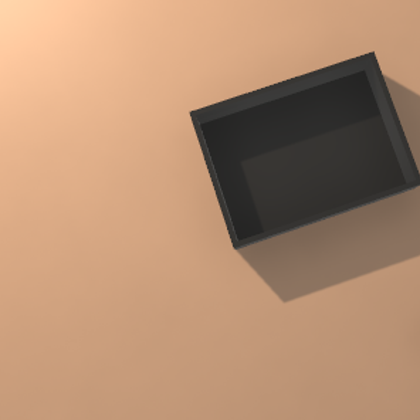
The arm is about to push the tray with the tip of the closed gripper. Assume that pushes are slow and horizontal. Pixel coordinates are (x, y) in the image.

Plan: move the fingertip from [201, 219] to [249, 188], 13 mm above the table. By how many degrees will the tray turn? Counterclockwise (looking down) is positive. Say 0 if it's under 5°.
0
